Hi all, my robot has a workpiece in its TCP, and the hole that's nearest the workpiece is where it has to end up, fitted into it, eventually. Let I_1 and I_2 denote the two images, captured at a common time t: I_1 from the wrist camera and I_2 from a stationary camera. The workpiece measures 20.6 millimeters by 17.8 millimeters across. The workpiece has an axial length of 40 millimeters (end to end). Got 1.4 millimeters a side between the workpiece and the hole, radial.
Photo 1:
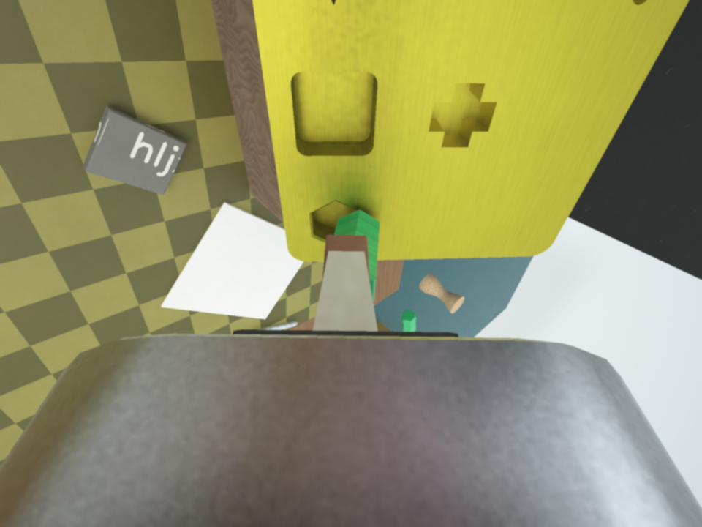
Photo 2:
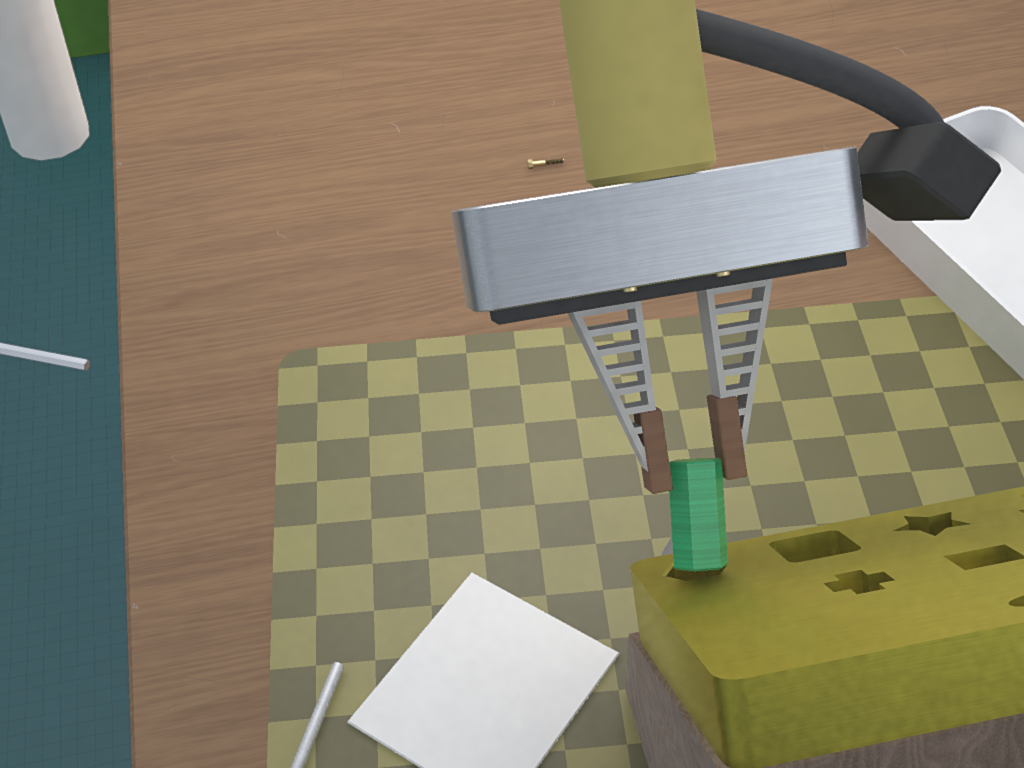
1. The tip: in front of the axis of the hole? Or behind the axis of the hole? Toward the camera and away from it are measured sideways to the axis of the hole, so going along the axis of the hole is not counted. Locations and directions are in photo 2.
In front
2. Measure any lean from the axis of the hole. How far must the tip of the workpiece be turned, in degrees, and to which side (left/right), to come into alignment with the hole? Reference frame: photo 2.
4 degrees, right
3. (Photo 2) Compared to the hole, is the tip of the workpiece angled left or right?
Left.
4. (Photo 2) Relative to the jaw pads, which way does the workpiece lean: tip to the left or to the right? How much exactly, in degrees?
6° left
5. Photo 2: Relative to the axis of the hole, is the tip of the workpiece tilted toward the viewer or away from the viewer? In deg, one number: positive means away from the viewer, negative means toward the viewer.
-11
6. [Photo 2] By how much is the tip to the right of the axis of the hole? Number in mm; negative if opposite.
2.2
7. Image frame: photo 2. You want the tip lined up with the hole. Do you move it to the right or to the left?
Left
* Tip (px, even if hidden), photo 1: (358,229)
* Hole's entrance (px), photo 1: (335,224)
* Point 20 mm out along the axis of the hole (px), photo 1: (337,255)
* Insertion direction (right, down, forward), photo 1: [-0.06, -0.69, 0.72]
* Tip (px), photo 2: (701,567)
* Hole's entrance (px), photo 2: (695,568)
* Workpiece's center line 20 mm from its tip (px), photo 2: (697,513)
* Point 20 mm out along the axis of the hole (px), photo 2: (688,518)
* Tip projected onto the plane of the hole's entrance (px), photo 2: (702,576)
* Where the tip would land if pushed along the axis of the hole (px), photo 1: (358,224)
